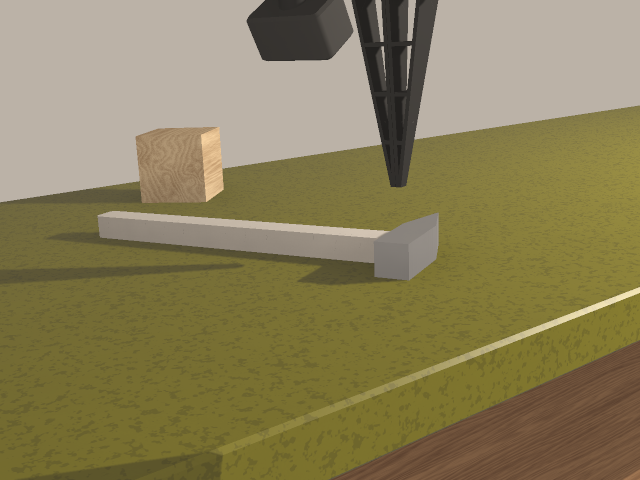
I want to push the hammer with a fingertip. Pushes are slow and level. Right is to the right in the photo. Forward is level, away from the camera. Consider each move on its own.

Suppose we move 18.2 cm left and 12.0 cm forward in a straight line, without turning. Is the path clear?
Yes.

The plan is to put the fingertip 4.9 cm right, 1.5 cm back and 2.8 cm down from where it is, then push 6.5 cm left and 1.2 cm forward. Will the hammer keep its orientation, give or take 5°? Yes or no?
Yes

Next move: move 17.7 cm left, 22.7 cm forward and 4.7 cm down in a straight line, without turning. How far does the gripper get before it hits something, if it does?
About 24.0 cm

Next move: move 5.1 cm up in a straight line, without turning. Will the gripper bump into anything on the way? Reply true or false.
false

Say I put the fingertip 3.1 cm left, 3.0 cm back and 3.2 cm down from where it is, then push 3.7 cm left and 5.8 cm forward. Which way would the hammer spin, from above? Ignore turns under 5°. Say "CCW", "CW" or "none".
CW

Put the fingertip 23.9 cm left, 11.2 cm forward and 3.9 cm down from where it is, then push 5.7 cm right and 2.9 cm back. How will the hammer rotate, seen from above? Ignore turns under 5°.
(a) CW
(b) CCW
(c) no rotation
c

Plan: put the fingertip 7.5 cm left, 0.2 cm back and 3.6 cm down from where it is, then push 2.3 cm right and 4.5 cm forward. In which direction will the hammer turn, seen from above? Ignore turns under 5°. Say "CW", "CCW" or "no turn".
CW

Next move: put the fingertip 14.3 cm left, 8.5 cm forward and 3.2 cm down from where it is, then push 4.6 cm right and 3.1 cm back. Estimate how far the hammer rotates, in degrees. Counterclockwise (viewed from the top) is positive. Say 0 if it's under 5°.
0

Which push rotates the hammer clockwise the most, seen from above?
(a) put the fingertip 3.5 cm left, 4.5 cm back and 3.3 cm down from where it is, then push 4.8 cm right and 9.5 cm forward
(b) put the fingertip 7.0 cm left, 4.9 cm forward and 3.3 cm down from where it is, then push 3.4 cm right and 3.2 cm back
(a)

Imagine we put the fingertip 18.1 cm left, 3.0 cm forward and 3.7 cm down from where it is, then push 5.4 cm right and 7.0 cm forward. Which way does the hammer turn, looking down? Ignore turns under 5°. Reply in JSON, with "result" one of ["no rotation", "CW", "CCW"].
{"result": "CW"}
